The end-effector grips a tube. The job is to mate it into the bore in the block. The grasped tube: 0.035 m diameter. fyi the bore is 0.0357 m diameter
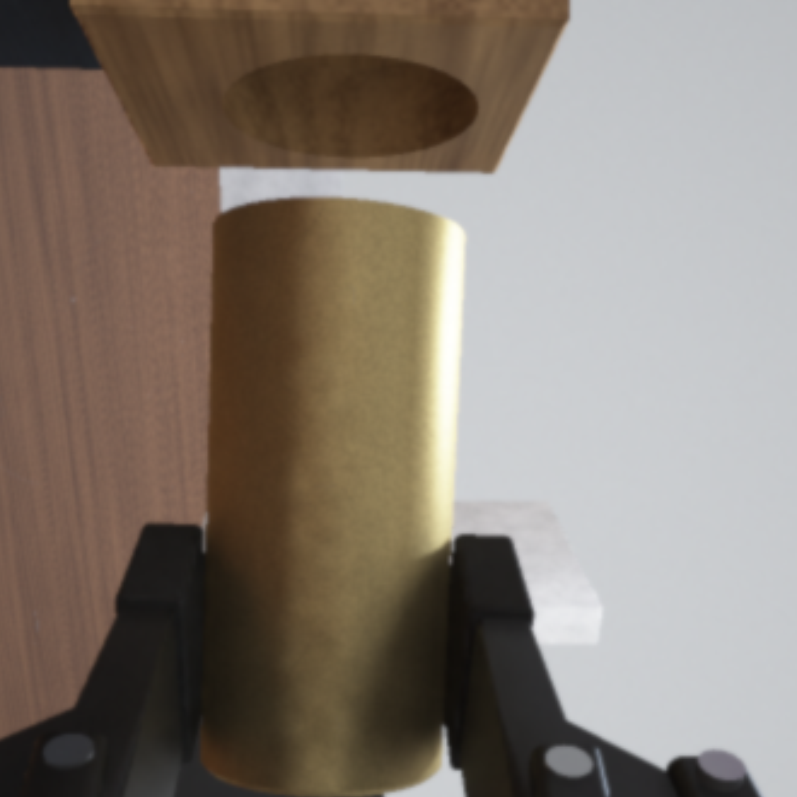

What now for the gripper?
Shift the tube 1.6 mm right and 1.0 mm to the far side. Then guide it straight in.
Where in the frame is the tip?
(339, 235)
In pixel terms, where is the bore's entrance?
(351, 112)
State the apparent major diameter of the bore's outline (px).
256
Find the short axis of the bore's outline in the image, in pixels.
103
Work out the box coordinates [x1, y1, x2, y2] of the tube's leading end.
[213, 196, 464, 265]
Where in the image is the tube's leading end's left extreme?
(214, 229)
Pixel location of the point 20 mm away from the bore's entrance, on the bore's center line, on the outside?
(350, 257)
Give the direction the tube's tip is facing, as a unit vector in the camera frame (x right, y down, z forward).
[0.04, -1.00, -0.08]
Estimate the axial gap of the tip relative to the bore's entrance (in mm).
17.2
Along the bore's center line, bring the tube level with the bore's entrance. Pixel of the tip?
(339, 109)
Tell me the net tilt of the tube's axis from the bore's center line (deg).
2
